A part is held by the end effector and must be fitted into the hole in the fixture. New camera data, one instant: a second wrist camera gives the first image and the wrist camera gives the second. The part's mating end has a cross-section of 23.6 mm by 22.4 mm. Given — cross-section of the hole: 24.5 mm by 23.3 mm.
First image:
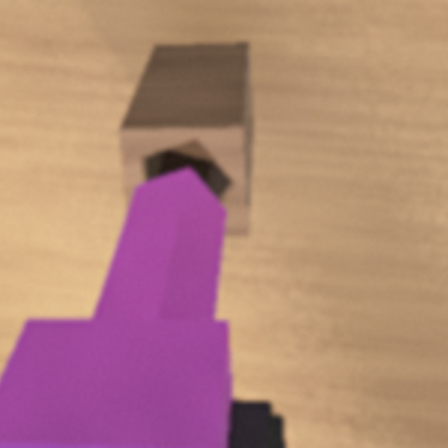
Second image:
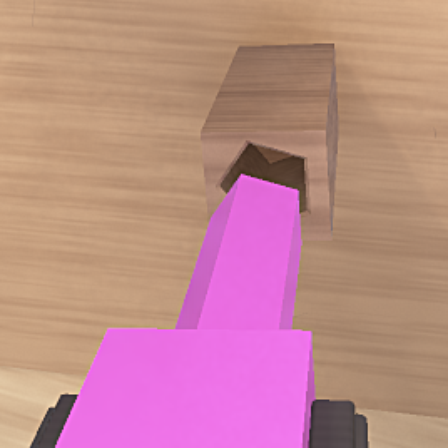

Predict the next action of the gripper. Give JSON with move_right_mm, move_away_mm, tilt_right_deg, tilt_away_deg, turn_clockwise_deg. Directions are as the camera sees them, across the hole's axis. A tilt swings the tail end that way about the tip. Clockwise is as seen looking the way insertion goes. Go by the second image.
{"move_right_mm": -0.1, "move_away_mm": -0.3, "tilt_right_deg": 0, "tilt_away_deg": 0, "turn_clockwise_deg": 0}
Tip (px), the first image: [177, 211]
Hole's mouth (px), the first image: [184, 183]
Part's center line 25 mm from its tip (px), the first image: [166, 264]
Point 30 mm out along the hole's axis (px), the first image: [172, 241]
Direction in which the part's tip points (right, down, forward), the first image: [0.12, -0.25, 0.96]
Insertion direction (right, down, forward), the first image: [0.12, -0.25, 0.96]
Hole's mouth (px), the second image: [266, 186]
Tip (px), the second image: [259, 217]
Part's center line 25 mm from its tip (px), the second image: [247, 272]
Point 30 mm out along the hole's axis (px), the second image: [252, 245]
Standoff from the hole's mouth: 16.0 mm
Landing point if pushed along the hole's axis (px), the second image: [266, 188]
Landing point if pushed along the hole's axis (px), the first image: [183, 182]
